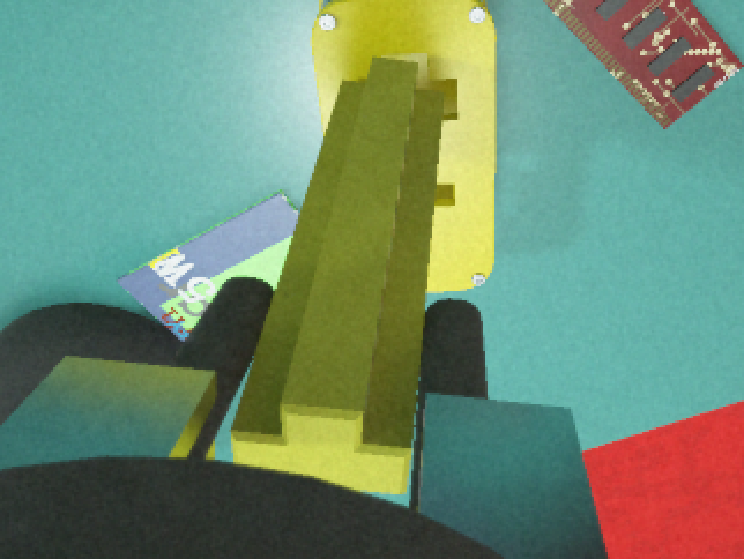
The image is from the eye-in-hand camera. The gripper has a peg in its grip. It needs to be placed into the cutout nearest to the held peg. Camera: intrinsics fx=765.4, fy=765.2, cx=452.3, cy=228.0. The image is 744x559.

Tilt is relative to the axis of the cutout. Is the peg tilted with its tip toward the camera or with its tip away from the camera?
It's tilted 4° with its tip toward the camera.

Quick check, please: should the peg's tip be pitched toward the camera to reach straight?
No

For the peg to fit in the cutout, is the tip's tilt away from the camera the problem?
No

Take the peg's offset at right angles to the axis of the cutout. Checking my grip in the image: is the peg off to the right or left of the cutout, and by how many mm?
Left, 4.3 mm

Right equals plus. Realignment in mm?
4.3 mm

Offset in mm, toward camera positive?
1.2 mm

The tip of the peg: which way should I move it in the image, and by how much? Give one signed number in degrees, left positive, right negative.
6°

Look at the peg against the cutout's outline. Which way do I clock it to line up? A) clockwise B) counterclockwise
B

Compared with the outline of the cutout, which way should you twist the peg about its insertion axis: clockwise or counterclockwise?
Twist it counterclockwise.
